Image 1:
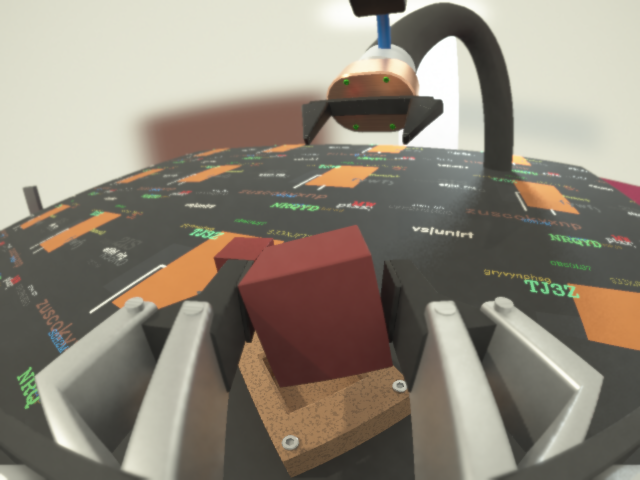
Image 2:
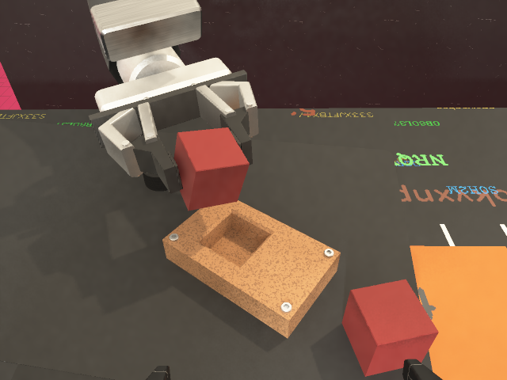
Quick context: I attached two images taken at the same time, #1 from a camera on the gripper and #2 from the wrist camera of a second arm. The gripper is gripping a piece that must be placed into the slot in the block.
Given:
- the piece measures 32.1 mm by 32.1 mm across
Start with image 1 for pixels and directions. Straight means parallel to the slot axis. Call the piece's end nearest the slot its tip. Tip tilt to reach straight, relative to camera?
12° away from the camera.
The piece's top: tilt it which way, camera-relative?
Toward the camera.
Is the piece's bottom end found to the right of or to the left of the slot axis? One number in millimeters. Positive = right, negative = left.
10
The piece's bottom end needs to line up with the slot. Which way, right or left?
left
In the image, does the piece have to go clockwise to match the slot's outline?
No.
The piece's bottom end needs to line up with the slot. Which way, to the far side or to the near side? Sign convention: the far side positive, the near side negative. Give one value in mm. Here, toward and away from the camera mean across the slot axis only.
20
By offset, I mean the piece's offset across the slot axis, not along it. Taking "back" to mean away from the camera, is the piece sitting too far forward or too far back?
too far forward
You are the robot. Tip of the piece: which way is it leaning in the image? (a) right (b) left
a
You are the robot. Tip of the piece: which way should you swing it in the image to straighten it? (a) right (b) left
b
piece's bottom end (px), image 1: [334, 347]
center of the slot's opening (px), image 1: [309, 366]
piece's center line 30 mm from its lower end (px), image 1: [310, 261]
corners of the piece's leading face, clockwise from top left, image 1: [293, 330], [375, 313], [391, 366], [281, 387]
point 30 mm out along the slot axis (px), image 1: [302, 315]
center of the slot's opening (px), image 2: [235, 236]
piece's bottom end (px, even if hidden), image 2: [204, 187]
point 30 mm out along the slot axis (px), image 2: [233, 202]
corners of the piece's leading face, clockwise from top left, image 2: [172, 173], [218, 166], [236, 201], [188, 210]
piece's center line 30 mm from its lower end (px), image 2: [212, 152]
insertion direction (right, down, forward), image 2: [0.02, 0.75, 0.66]
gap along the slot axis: 32 mm
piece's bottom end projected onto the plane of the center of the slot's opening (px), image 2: [208, 222]
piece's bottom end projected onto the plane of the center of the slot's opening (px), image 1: [338, 400]
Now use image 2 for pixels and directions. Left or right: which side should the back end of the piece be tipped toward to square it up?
Left
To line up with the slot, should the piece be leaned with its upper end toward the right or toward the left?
Its upper end should be leaned toward the left.
